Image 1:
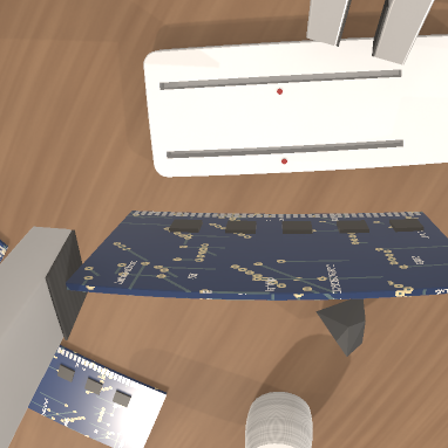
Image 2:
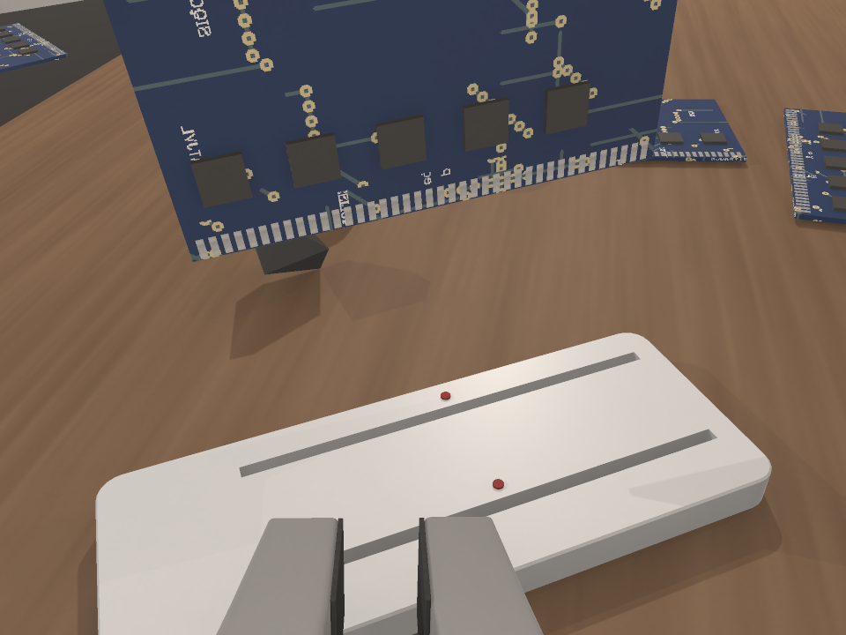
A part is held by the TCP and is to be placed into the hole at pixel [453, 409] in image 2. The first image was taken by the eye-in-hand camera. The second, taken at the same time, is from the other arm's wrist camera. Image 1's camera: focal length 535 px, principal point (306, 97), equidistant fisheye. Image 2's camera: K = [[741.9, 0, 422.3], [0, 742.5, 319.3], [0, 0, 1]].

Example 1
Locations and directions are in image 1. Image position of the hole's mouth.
(283, 149)

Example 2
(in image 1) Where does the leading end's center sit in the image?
(277, 216)

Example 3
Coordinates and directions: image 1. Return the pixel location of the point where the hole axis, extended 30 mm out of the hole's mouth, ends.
(279, 175)

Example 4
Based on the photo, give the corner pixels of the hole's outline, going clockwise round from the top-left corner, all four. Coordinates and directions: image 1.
(168, 151), (400, 139), (400, 146), (169, 158)

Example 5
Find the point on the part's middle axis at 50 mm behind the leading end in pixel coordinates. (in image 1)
(277, 293)

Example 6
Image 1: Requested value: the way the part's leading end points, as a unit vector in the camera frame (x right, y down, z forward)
[-0.05, -0.07, 1.00]

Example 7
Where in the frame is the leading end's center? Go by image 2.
(434, 205)

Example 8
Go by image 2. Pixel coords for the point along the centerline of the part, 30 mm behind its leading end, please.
(422, 29)

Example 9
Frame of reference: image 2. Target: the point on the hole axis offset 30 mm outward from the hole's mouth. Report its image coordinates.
(450, 280)

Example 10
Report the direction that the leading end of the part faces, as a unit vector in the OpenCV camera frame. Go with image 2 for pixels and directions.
[0.07, 0.74, 0.67]

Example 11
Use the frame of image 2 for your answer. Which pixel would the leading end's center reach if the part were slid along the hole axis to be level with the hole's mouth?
(440, 381)

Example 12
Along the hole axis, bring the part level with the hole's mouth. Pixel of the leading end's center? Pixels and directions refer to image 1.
(282, 173)

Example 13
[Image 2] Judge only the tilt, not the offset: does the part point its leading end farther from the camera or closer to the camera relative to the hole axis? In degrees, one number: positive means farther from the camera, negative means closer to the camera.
5

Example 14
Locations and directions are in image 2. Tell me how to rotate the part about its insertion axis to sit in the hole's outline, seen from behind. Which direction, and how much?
Counterclockwise, 4 degrees

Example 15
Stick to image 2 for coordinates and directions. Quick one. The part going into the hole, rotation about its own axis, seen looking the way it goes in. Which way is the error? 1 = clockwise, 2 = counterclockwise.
1

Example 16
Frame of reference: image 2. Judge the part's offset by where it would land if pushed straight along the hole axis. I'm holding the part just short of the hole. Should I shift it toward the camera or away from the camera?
I should shift it toward the camera.

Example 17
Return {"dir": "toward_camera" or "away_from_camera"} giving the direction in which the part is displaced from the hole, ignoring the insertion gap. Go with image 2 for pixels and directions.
{"dir": "away_from_camera"}
